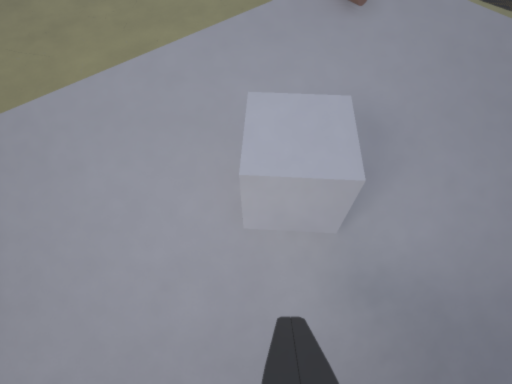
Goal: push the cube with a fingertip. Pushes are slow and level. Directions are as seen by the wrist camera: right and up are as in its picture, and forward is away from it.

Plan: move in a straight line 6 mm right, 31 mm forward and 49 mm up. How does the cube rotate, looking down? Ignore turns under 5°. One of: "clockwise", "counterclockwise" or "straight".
straight

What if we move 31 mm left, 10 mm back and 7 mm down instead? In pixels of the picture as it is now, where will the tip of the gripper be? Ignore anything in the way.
(179, 367)

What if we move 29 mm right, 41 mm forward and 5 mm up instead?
(344, 271)
